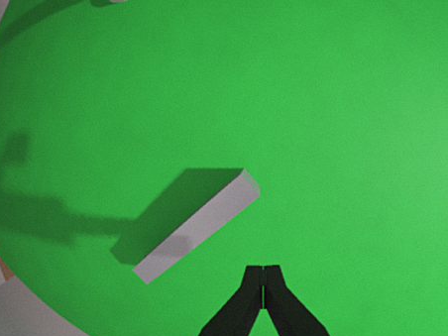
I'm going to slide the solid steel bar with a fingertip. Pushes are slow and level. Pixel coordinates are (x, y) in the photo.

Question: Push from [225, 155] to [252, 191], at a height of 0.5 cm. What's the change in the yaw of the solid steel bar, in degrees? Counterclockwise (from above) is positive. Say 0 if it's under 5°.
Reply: -19
